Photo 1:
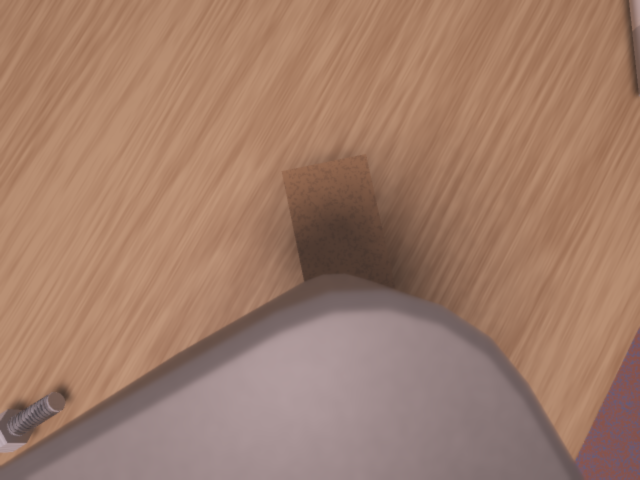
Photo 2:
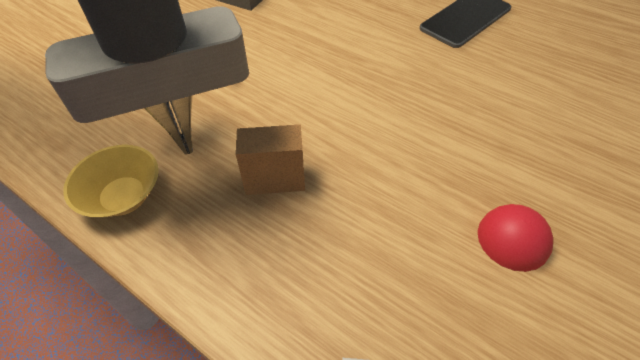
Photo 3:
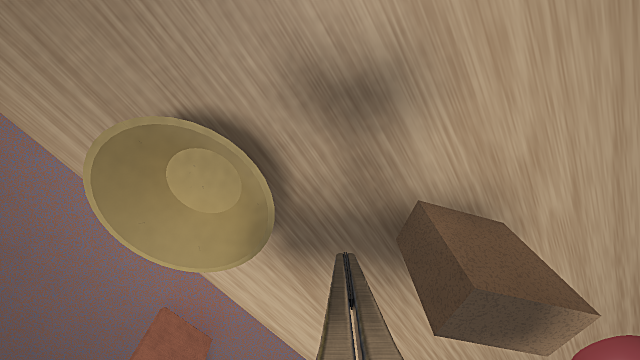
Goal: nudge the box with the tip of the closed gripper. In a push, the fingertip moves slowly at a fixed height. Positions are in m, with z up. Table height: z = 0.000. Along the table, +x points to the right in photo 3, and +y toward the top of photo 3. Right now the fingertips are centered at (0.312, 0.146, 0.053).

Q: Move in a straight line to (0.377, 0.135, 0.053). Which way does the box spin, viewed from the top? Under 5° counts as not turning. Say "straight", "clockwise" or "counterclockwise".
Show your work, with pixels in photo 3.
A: The push goes from (345, 257) to (475, 273).
In photo 3, it goes mostly right.
The center of mass is at (474, 268). Projected to the push's height, it's at (494, 296).
The push's line passes above the center of mass.
Pushing right, above the center of mass, turns it clockwise.
Answer: clockwise

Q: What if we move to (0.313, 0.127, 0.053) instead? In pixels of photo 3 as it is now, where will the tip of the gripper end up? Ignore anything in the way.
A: (346, 286)

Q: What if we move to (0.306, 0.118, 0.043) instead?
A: (330, 280)

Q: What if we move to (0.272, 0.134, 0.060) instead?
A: (261, 286)

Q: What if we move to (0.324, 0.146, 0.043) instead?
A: (368, 243)

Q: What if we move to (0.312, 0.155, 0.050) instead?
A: (345, 238)

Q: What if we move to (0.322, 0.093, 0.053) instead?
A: (359, 326)
